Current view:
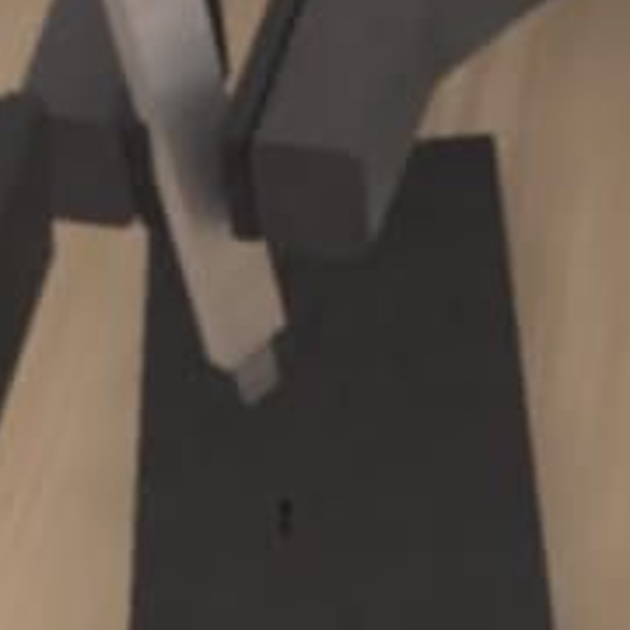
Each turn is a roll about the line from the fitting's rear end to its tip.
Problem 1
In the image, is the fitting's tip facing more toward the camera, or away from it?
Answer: Away
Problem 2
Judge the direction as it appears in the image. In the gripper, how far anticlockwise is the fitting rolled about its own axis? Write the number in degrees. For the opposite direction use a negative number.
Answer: -28
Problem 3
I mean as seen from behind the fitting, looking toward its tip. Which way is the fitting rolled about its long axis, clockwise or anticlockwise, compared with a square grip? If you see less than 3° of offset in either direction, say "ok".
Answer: Clockwise
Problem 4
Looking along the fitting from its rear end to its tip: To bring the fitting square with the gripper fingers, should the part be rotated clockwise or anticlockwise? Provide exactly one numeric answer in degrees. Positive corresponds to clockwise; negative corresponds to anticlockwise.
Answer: -28
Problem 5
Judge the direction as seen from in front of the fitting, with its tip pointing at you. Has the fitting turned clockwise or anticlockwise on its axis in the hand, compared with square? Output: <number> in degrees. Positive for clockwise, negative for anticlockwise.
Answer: -28
